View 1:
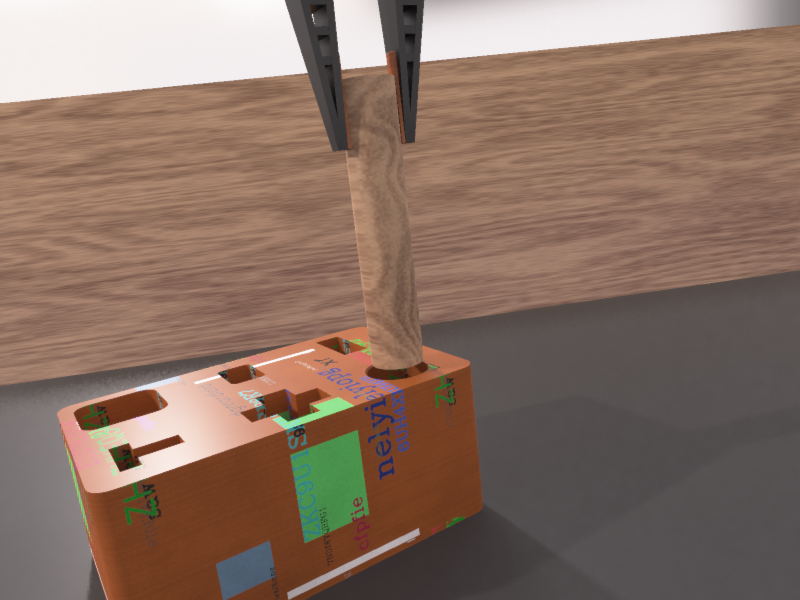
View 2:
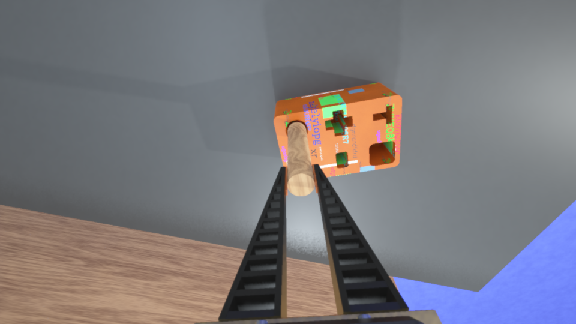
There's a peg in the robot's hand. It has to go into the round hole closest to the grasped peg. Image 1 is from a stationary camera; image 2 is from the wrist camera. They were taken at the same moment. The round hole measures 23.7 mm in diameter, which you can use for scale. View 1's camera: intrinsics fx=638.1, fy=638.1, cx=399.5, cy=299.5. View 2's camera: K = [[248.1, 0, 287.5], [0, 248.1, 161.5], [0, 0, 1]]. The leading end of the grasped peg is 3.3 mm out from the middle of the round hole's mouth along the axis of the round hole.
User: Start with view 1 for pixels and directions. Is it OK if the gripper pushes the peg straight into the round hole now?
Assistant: Yes. It's lined up and straight, so guide it straight in.
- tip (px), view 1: (397, 360)
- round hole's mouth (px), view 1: (397, 368)
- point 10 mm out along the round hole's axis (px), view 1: (394, 343)
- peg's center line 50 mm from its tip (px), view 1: (382, 229)
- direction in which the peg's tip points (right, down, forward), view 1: [0.11, 0.97, 0.22]
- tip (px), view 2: (296, 130)
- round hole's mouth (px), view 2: (296, 130)
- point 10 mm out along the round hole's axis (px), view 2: (297, 134)
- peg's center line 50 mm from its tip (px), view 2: (298, 152)
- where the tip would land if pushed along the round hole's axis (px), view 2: (296, 129)
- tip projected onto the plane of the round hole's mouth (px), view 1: (398, 368)
